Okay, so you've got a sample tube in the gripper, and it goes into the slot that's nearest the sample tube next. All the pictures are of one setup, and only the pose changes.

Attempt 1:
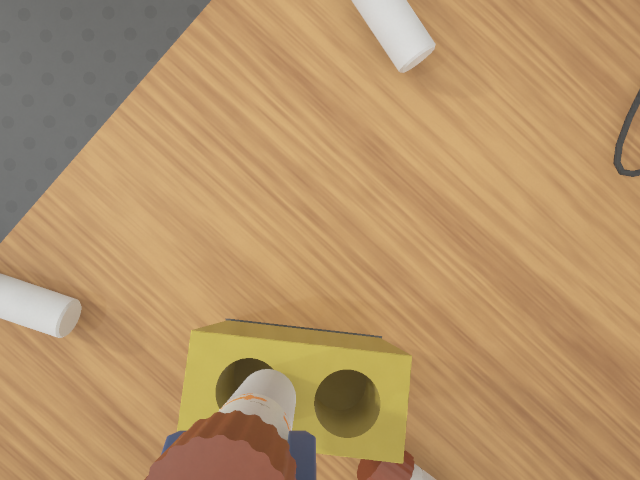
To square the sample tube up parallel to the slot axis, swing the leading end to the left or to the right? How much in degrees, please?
0°
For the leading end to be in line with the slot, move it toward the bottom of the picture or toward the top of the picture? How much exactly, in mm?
Up, 1.5 mm
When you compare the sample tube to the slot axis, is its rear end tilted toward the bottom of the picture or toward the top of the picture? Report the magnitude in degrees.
Up, 1°
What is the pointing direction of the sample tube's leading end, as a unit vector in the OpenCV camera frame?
[0.00, 0.13, 0.99]

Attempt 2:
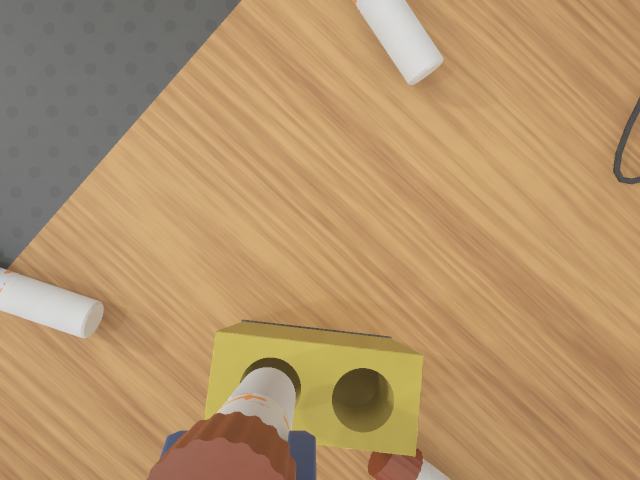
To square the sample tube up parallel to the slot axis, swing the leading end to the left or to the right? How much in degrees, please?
0°
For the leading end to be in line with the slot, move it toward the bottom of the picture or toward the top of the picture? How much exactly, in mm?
0.0 mm
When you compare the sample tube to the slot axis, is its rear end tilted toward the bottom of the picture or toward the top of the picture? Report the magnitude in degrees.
0°
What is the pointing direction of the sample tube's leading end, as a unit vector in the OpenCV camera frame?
[0.00, 0.12, 0.99]

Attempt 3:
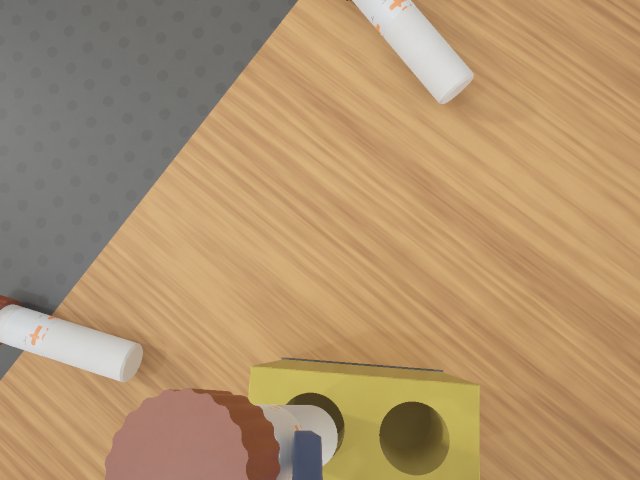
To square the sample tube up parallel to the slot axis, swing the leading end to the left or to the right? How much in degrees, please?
Left, 8°
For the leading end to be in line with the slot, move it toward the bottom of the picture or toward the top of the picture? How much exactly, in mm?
Up, 1.8 mm
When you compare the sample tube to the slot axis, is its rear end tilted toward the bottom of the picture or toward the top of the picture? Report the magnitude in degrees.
Up, 7°
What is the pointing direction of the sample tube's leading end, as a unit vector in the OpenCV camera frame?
[0.24, 0.33, 0.92]

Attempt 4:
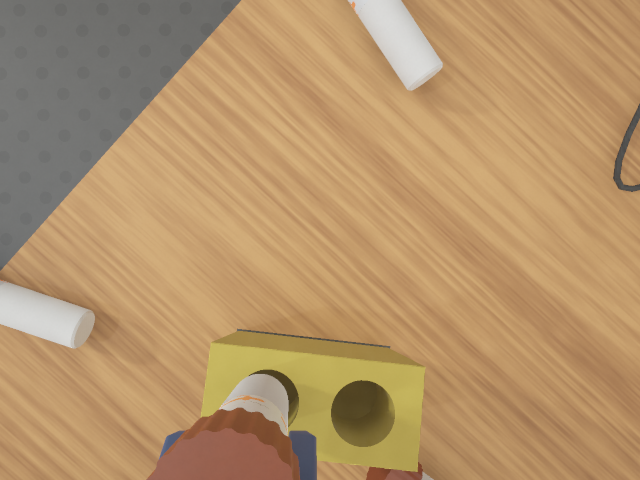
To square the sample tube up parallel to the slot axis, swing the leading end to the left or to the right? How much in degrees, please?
Right, 2°
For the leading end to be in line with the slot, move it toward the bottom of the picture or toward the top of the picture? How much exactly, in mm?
Down, 1.1 mm
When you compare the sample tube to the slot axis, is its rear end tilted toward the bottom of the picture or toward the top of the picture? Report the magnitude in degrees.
Up, 1°
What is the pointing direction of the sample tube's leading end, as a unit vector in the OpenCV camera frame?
[-0.04, 0.16, 0.99]
